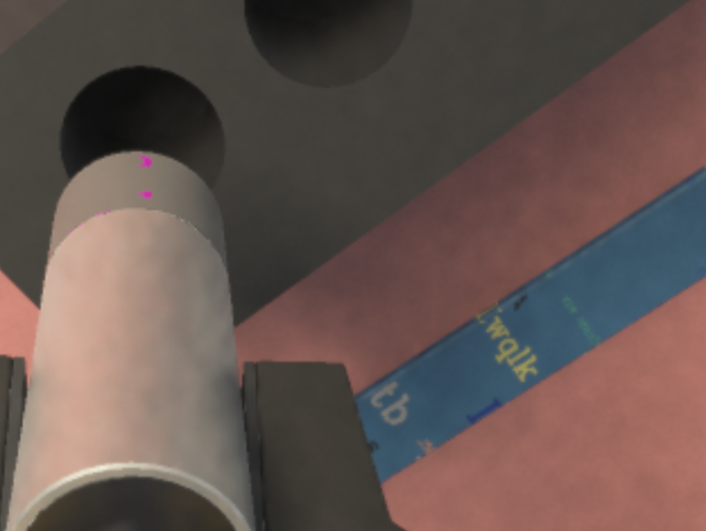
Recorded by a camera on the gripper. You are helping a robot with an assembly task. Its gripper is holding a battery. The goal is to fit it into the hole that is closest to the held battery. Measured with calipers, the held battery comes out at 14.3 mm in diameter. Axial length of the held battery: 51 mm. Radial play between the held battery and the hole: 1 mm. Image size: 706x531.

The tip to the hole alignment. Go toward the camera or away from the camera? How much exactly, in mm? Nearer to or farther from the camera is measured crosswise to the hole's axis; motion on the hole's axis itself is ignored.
0.8 mm away
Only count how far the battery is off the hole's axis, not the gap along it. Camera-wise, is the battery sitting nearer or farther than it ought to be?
nearer
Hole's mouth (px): [143, 146]
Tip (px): [139, 230]
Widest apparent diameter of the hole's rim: 166 px
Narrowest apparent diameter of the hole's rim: 156 px
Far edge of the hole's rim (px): [142, 223]
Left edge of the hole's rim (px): [59, 143]
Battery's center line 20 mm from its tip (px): [136, 335]
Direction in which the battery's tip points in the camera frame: [-0.12, -0.51, 0.85]
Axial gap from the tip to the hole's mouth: 23.4 mm
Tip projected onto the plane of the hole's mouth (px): [140, 139]
